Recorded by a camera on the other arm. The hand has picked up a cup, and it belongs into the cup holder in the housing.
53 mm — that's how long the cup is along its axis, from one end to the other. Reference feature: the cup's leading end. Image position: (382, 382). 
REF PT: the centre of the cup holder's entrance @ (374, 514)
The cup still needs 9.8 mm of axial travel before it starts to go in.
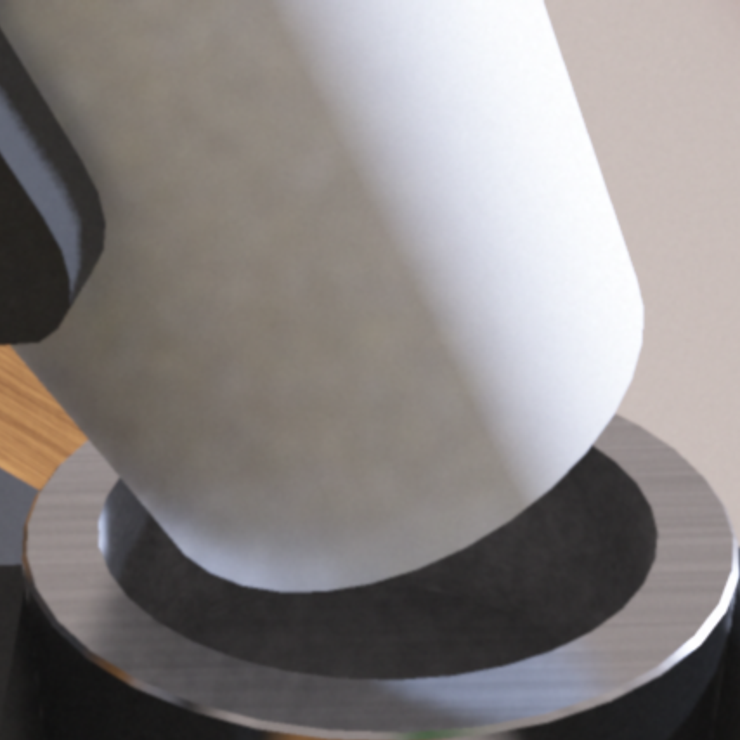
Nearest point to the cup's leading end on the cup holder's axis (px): (376, 403)
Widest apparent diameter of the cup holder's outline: 557 px
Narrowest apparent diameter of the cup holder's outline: 288 px
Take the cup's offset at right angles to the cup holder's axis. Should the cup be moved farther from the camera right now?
No
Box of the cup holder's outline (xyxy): [99, 390, 656, 679]
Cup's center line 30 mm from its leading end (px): (207, 72)
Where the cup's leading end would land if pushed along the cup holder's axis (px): (380, 491)
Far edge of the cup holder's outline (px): (377, 390)
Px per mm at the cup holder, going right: 12.6
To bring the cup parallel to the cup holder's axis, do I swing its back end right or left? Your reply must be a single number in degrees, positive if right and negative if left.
23.6
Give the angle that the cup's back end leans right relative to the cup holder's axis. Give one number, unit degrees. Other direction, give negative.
-23.6
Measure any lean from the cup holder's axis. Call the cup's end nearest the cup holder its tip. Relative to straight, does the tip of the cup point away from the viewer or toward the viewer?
away
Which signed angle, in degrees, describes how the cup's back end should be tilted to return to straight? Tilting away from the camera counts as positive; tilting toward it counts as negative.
+15.7°
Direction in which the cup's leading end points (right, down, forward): [0.44, 0.63, 0.63]
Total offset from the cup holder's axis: 3.7 mm
